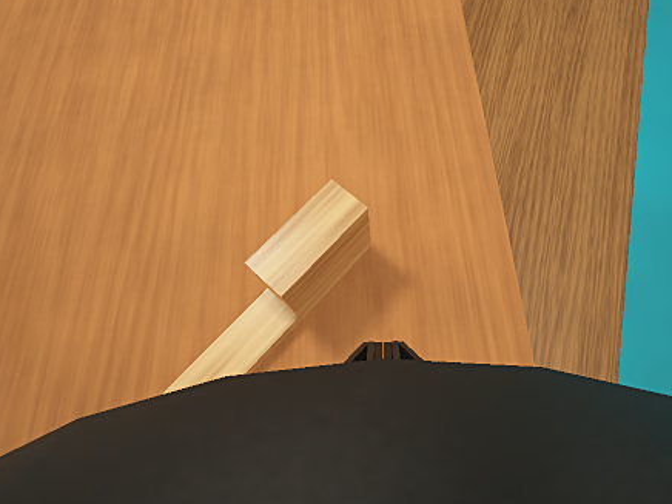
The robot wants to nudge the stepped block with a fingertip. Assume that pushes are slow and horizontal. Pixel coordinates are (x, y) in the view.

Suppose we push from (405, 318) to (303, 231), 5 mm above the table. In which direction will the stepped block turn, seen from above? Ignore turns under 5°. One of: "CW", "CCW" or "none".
CCW
